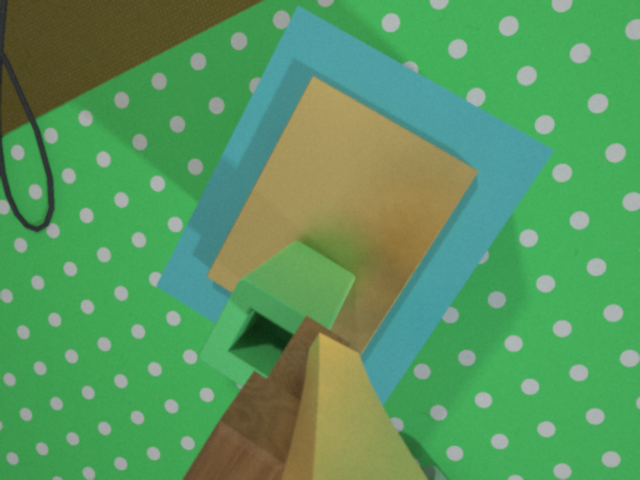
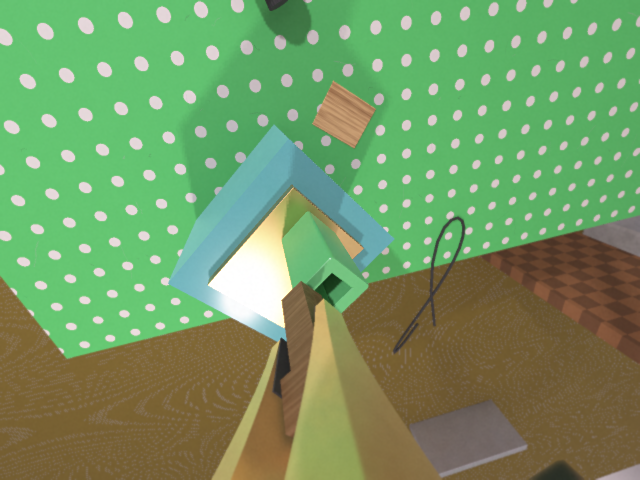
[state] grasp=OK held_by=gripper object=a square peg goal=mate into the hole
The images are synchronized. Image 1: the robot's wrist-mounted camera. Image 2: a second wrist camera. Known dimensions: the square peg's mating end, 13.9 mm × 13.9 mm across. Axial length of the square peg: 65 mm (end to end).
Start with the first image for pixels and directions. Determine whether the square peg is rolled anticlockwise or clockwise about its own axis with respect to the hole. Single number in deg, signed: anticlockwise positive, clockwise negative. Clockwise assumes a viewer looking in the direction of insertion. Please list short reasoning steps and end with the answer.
Across its leading end, its midline runs from (296, 336) to (334, 360)
Matched to the hole, that would run from (296, 336) to (335, 360)
So it's rolled about 2° clockwise
Final answer: -2

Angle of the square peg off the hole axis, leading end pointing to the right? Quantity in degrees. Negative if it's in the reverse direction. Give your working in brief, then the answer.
Leading end at (315, 348)
50 mm back along its center line: (266, 452)
If it were straight, that would be at (262, 449)
The difference has a component of 3.7 px to the right
At about 5.41 px/mm, that's 3.7 / 5.41 = 0.7 mm
Its rear end leans asin(0.7 / 50) = 1° that way, so its leading end points to the left
Final answer: -1

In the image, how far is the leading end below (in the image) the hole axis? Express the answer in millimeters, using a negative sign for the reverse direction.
-1.9
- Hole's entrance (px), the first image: (260, 345)
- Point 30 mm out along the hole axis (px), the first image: (223, 391)
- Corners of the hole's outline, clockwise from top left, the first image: (250, 309), (296, 337), (271, 379), (226, 351)
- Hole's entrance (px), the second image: (332, 291)
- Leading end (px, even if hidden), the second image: (301, 296)
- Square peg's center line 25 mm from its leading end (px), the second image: (310, 332)
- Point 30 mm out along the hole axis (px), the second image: (350, 332)
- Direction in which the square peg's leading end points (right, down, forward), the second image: [-0.18, -0.43, 0.89]
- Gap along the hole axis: 4.4 mm
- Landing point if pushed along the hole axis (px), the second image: (299, 291)
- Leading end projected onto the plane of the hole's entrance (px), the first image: (318, 342)

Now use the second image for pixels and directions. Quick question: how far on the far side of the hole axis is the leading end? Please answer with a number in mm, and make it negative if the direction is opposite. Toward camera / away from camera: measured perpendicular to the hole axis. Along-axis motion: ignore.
-6.7
